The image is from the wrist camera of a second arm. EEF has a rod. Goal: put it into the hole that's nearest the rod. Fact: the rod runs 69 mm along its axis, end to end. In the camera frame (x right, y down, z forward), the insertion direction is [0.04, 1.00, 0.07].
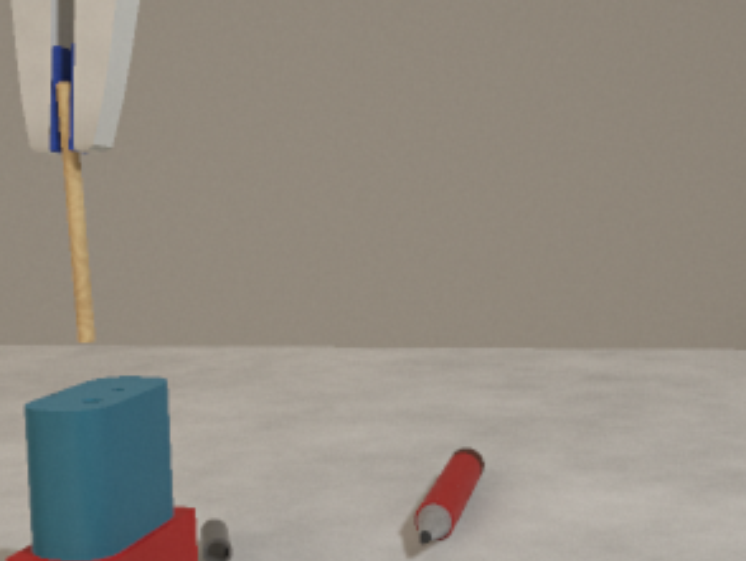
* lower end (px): (86,342)
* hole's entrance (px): (91,400)
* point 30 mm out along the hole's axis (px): (85,289)
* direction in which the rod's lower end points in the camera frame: [0.08, 1.00, 0.05]
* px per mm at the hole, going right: 3.8
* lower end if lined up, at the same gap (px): (88,341)
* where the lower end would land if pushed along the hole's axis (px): (89,400)

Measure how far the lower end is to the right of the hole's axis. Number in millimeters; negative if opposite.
0

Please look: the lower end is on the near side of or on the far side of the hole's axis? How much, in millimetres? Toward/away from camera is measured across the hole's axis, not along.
Hard to tell from this view: somewhere between 13 mm to the near side and 3 mm to the far side. I'd look again from closer, or from another side.

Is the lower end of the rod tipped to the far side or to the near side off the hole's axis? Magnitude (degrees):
near side, 1°

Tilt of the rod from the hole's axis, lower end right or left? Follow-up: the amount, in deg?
right, 2°

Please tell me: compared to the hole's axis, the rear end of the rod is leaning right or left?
left
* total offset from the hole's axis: 1 mm
